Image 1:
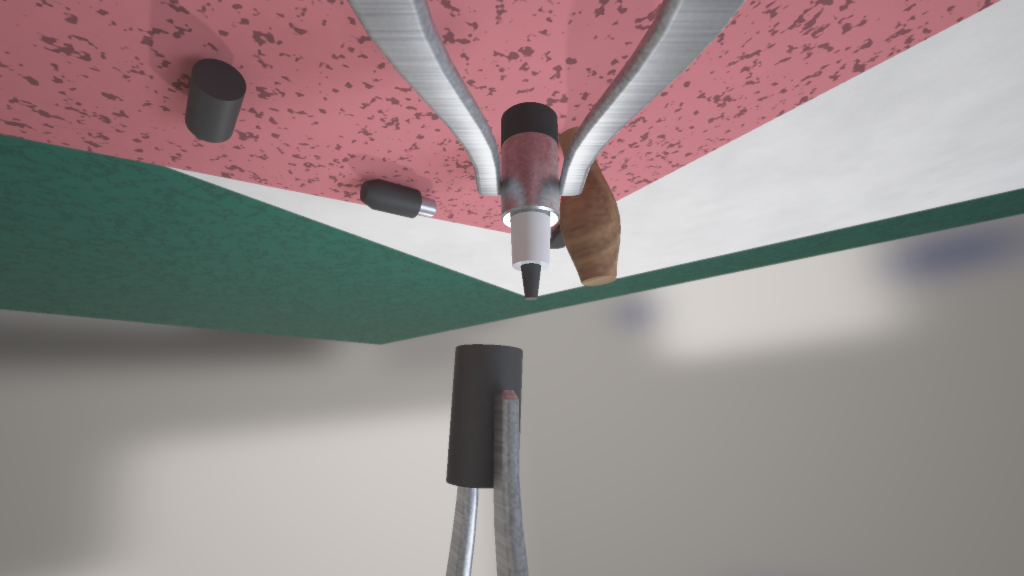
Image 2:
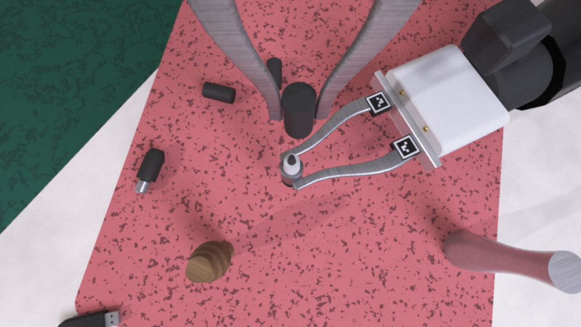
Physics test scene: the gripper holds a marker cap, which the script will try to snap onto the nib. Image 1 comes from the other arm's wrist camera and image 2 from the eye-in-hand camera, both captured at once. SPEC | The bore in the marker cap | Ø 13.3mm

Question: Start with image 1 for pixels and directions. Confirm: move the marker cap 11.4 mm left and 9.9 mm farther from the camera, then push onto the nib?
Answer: No. That move goes the wrong way. Tilt the marker cap's tail end 2° right, pivoting on its leading end. Move the marker cap 11.4 mm right and 9.9 mm farther from the camera. Then slide it straight on.
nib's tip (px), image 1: [531, 298]
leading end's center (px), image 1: [489, 348]
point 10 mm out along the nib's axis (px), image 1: [531, 333]
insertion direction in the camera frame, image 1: [0.00, -0.97, 0.26]
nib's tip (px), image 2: [291, 156]
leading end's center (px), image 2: [298, 126]
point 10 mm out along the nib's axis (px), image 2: [291, 151]
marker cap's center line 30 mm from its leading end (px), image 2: [299, 98]
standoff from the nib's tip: 15.5 mm
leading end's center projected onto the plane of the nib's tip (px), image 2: [298, 136]
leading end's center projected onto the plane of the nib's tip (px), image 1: [490, 290]

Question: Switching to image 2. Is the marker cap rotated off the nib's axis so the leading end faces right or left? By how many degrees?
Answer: right, 1°

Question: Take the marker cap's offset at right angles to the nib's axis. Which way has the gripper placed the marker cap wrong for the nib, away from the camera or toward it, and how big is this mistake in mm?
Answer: Away from the camera, 14.6 mm.
